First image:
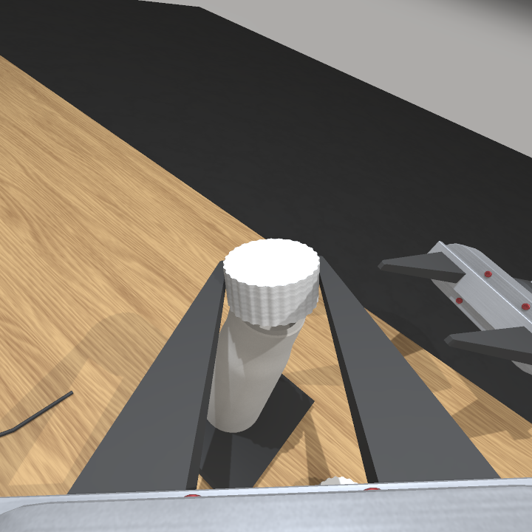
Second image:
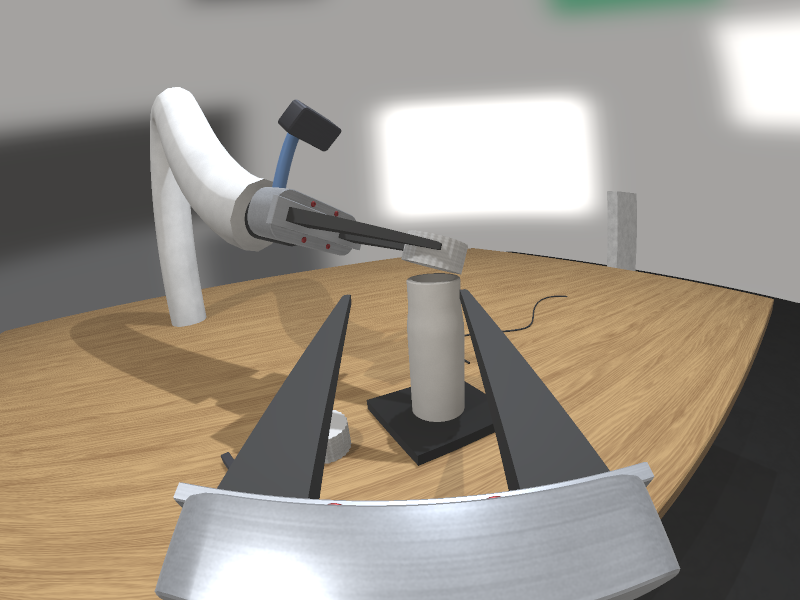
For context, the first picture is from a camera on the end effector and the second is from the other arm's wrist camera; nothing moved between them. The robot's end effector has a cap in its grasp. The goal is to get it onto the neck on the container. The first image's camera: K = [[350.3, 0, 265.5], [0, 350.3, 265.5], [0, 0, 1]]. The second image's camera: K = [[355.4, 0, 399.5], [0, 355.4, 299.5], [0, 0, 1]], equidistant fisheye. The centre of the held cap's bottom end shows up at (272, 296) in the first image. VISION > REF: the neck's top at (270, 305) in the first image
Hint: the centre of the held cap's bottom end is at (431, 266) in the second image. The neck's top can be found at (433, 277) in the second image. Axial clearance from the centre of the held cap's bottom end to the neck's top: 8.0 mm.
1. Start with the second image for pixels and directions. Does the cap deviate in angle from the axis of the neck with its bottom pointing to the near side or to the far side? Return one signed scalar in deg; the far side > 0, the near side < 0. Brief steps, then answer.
If it were straight, the cap would be seen about 81° from end-on
It's seen about 92° from end-on
Its upper end leans 92 - 81 = 11° to the far side, so its bottom points to the near side
=> -11
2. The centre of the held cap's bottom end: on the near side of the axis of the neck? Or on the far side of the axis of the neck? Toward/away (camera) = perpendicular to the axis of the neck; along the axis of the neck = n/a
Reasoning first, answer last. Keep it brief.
The second image: bottom at (431, 266), neck at (433, 277)
The first image: bottom at (272, 296), neck at (270, 305)
Let g be the gap along the axis, d the offset away from the second image's camera, and s the offset to the right in the second image
s ≈ -1.1 mm
In the second image it looks 8.0 mm out along the axis: 0.98 g + 0.19 d = 8.0
In the first image it looks -0.2 mm across the axis (right is positive): -0.8 d - 0.61 s = -0.2
Solving: g = 8.0 mm, d = 1.1 mm
=> Far side
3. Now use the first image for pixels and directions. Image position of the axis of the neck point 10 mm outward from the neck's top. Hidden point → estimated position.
(275, 292)
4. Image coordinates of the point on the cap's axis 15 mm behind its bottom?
(271, 270)
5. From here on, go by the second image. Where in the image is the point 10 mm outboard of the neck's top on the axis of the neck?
(432, 264)
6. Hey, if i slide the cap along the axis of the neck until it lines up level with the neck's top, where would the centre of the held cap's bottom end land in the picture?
(431, 277)
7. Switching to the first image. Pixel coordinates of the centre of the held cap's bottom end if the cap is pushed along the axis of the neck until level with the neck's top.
(268, 307)
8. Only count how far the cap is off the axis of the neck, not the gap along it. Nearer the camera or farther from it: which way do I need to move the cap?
Farther from it.
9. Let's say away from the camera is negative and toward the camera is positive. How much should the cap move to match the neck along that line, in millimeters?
-1.6 mm
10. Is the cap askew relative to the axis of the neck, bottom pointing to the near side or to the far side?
Near side
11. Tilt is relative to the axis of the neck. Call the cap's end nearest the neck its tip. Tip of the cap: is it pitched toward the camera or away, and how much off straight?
Toward, 7°
